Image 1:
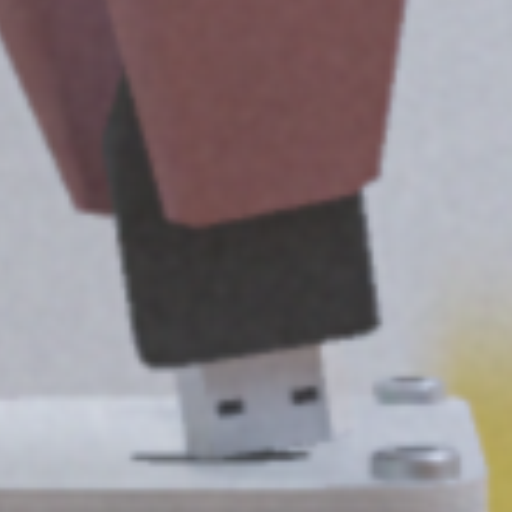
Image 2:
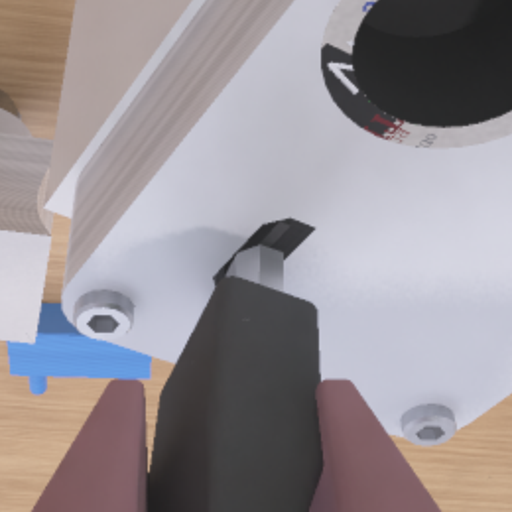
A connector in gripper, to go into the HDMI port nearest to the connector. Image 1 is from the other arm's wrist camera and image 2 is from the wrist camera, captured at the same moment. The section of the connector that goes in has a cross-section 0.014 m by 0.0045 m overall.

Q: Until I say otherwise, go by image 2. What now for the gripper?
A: Tilt the connector's tail end 4.1° right and 10.4° to the far side, pivoting on its leading end. Turn it 10.0° clockwise, as seen from its tail end. Move the connector 2.1 mm right and 3.8 mm to the near side. Then push it straight in.
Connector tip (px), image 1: [270, 443]
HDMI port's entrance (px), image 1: [219, 457]
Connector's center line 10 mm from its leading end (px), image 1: [254, 328]
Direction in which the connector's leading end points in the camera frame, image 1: [0.16, 0.96, 0.23]
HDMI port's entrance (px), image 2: [257, 259]
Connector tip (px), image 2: [239, 289]
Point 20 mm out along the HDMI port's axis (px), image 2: [269, 432]
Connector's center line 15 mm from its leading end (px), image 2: [233, 398]
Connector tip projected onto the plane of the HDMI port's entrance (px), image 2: [239, 281]
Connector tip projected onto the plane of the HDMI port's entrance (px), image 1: [271, 456]

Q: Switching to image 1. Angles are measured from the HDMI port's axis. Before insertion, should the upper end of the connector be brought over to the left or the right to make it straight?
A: right

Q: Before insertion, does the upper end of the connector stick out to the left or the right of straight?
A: left

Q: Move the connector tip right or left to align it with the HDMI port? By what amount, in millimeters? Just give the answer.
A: Left, 4.3 mm
